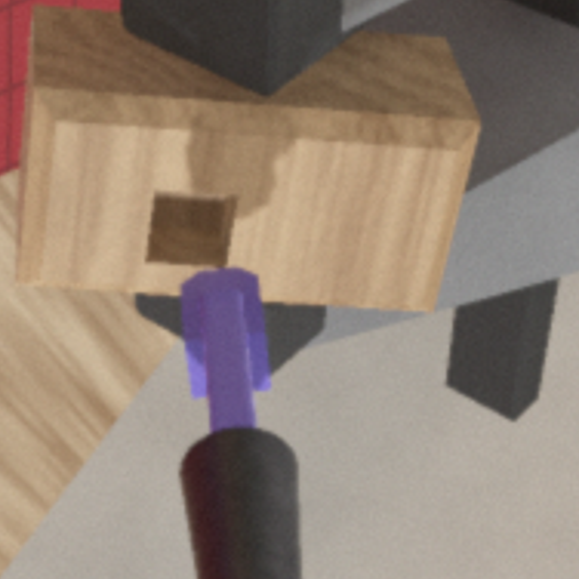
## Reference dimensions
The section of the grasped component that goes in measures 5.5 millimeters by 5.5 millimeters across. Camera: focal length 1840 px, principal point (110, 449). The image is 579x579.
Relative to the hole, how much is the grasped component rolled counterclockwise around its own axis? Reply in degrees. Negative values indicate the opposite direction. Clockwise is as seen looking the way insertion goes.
14
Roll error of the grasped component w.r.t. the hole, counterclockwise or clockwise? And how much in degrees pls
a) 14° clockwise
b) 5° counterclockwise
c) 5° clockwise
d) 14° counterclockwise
d
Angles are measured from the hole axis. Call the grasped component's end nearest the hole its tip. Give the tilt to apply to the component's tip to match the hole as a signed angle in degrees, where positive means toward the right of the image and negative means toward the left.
-2°
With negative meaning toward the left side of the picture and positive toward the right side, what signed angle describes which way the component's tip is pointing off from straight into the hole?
+2°
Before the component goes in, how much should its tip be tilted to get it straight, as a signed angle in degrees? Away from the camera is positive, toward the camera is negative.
+9°
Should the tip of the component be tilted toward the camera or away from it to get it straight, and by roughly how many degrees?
Away from the camera, 9°
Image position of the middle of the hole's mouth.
(191, 229)
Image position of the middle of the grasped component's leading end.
(219, 282)
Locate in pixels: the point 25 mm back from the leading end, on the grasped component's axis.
(246, 548)
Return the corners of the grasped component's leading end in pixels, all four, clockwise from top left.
(199, 270), (237, 266), (240, 294), (202, 298)
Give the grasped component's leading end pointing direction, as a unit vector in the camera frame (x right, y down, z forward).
[-0.03, -0.73, 0.69]
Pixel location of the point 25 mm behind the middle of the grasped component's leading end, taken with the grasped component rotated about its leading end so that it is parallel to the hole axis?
(256, 501)
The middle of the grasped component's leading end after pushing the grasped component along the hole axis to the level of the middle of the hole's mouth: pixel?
(211, 230)
